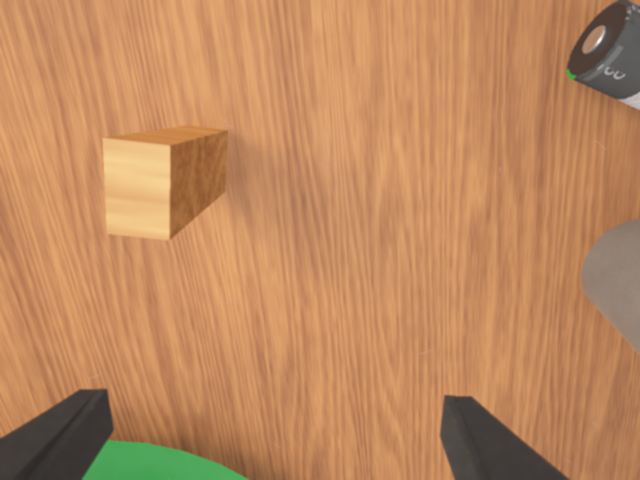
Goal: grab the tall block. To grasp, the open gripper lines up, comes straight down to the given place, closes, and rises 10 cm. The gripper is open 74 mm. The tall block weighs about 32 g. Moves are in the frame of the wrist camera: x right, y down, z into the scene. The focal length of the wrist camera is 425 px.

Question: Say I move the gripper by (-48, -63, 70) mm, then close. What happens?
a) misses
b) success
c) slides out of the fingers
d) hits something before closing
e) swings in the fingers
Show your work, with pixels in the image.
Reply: Open fingertips: (78, 175) and (267, 178)
Their height above the table: 51 mm
Way in: clear.
The fingers overlap it by 32 mm from their tips.
Width at the pads: 21 mm
Once gripped, the pads press on it head-on.
Weight: about 32 g
Center of mass: (179, 171), 1 mm horizontally from the middle of where it's gripped
The pads can hold that.
Answer: b
